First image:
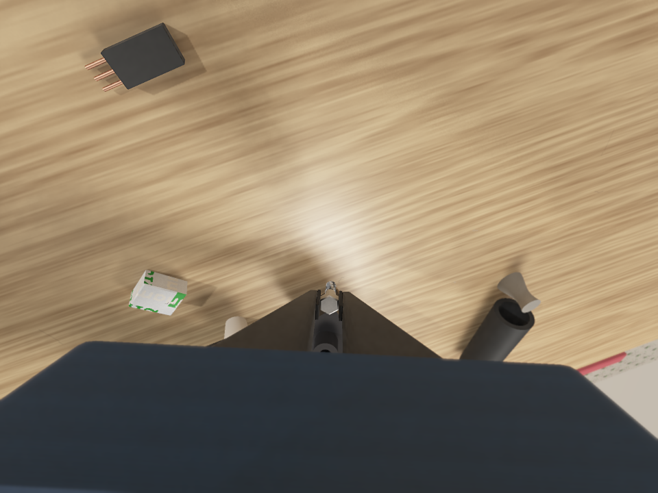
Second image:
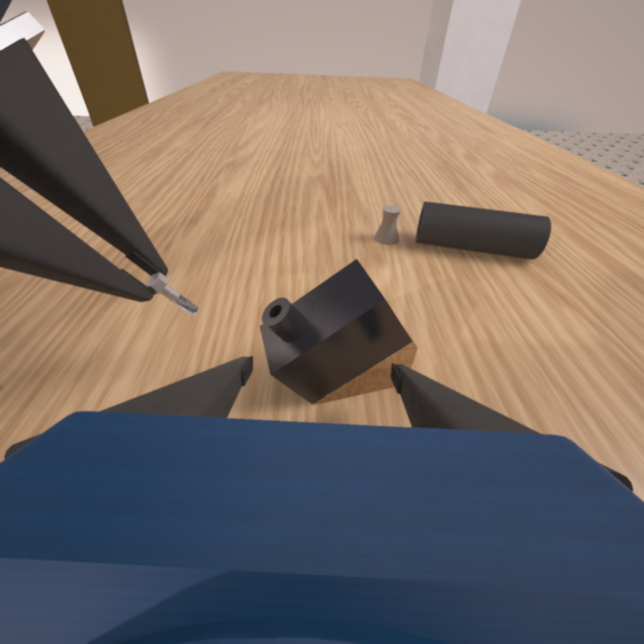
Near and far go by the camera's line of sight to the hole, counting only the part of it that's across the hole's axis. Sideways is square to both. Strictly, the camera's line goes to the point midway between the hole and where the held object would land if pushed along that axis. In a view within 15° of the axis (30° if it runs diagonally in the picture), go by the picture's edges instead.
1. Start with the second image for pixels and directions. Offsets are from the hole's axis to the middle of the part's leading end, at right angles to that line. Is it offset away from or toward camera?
Away

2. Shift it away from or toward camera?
Toward

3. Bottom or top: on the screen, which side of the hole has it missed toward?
bottom

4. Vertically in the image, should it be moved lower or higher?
Higher

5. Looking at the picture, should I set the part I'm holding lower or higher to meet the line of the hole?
higher
